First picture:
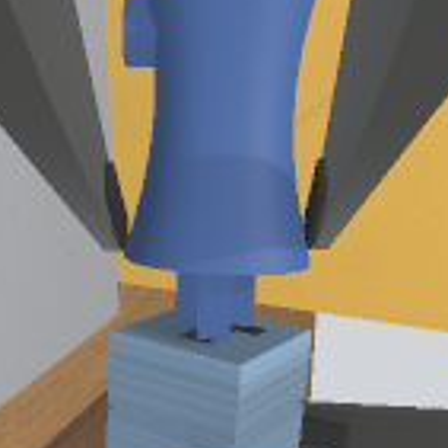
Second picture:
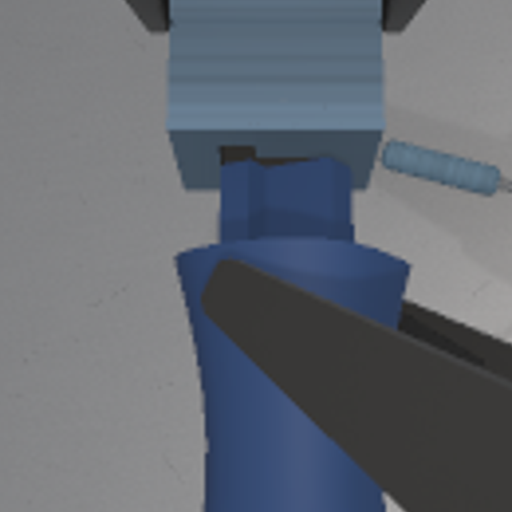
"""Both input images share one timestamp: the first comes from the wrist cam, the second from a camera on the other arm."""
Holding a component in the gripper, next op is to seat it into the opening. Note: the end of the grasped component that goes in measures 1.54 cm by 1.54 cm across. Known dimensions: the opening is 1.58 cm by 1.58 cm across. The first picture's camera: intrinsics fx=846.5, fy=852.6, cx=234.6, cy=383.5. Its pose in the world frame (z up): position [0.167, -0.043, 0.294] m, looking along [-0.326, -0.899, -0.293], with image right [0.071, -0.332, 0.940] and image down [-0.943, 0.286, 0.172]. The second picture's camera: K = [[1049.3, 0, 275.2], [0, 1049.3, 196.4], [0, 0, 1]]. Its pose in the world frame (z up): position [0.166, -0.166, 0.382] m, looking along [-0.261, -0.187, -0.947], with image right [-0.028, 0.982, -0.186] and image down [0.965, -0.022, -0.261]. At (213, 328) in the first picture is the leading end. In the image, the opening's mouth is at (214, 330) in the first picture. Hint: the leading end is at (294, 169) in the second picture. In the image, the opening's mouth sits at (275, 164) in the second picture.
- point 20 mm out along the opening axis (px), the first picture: (221, 227)
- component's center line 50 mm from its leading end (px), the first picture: (227, 46)
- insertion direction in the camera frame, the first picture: [-0.08, 0.93, 0.36]
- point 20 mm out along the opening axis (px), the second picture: (275, 300)
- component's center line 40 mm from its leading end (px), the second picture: (295, 457)
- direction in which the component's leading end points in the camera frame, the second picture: [0.00, -0.97, 0.26]
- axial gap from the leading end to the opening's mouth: 1.3 mm
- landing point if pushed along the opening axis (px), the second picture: (294, 160)
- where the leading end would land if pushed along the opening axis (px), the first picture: (213, 335)
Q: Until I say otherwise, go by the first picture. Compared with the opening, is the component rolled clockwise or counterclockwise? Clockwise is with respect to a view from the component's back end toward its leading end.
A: counterclockwise
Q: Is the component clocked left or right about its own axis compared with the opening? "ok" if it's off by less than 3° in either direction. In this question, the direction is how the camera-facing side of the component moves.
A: right
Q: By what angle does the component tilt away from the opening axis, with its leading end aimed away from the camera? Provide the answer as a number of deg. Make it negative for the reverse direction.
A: -1
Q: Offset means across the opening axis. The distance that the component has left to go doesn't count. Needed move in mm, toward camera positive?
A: -3.1 mm
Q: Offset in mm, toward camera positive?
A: 3.1 mm
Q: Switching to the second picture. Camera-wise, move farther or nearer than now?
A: Farther
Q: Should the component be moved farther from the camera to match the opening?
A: Yes
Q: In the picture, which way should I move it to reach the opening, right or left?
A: left
